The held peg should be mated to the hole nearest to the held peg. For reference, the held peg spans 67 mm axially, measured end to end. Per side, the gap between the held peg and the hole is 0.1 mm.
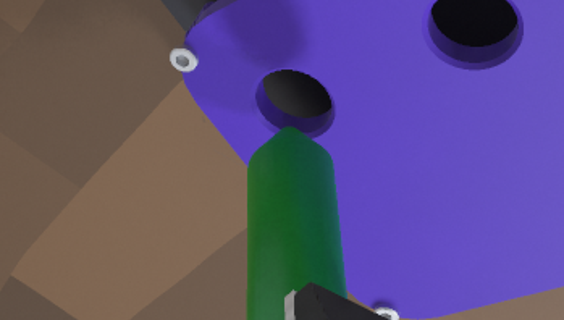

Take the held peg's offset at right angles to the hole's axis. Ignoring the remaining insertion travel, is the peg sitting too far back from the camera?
No.

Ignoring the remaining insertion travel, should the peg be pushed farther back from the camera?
Yes.

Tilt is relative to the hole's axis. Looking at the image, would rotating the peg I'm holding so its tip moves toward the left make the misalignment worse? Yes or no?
Yes

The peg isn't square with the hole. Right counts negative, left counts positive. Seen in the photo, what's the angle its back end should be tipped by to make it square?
16°

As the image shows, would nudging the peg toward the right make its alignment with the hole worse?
Yes
